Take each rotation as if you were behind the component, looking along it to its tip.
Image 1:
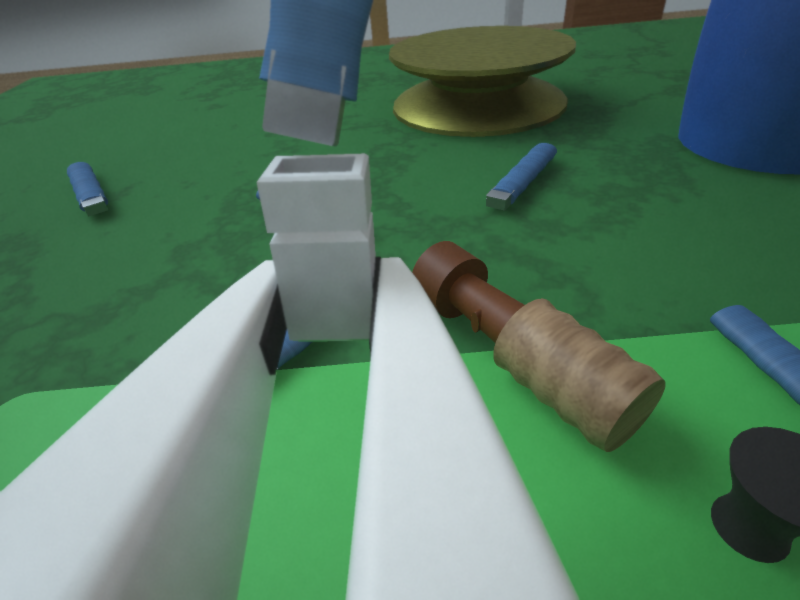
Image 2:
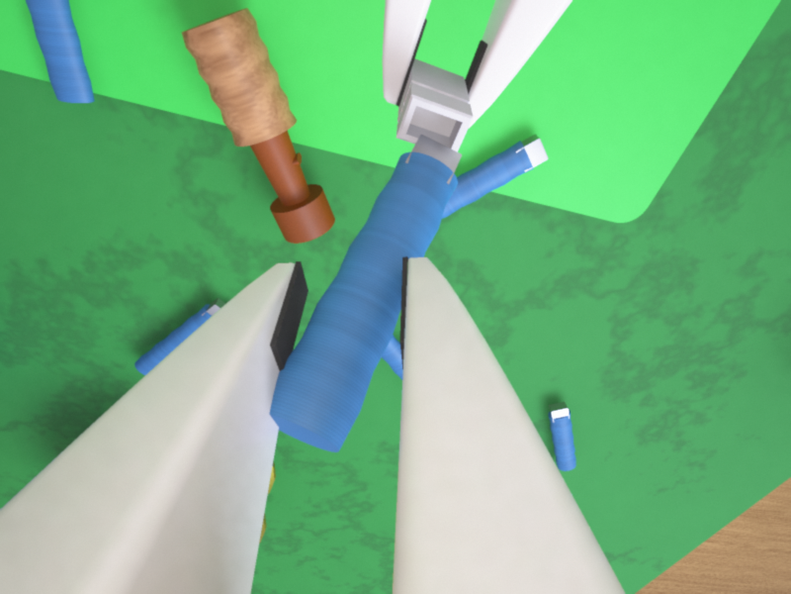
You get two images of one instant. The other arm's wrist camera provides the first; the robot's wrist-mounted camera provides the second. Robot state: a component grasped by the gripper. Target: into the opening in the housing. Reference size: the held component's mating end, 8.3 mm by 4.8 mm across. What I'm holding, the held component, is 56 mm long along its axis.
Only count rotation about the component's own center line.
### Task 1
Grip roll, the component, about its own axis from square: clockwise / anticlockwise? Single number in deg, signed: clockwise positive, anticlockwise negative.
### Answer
21
